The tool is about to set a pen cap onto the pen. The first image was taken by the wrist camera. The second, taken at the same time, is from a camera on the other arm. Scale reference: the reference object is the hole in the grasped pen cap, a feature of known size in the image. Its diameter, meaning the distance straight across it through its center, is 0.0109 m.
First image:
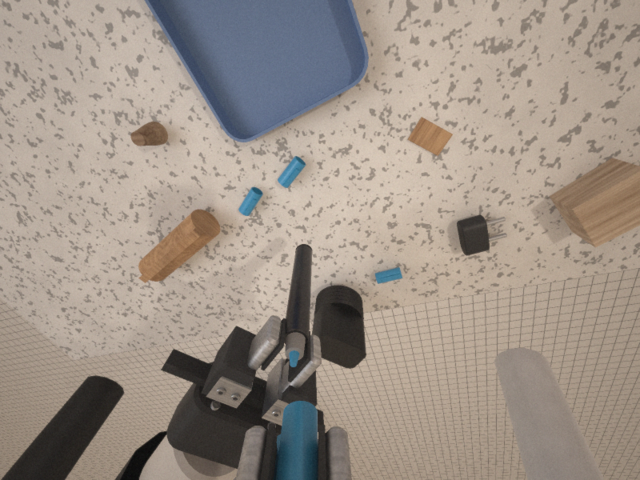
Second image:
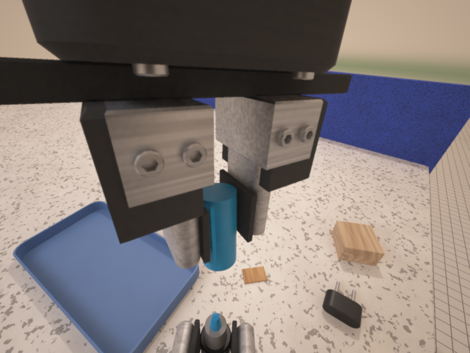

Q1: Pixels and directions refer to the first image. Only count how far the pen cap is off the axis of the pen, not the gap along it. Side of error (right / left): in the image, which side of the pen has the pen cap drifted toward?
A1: Right

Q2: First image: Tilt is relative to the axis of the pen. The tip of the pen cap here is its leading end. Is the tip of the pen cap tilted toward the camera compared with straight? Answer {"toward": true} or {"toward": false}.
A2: {"toward": false}

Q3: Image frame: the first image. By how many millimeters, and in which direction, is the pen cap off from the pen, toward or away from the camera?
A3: 6.3 mm toward the camera

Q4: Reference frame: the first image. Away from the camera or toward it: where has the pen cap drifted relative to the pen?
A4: Toward it

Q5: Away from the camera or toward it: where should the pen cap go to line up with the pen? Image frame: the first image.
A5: Away from it
